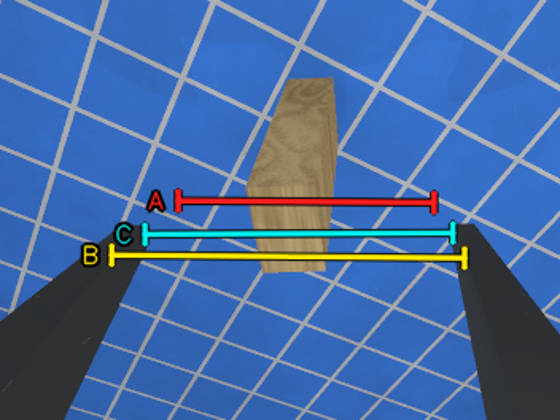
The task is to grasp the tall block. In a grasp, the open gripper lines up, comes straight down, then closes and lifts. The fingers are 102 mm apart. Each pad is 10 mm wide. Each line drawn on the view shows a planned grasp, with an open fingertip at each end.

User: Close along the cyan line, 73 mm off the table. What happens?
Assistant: It's held firmly, and lifts cleanly.
